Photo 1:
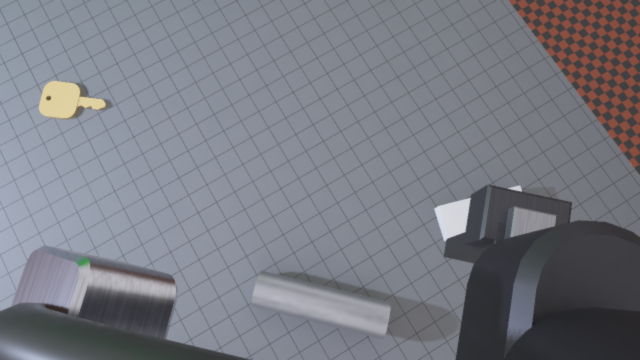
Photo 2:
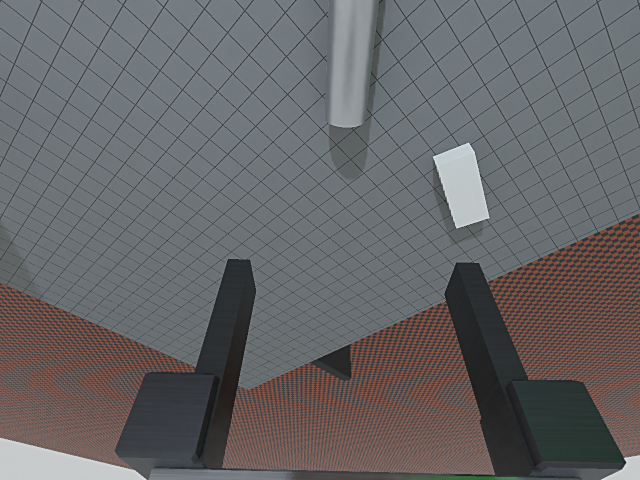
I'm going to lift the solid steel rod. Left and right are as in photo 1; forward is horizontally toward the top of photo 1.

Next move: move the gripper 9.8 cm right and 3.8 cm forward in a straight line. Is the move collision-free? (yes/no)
yes
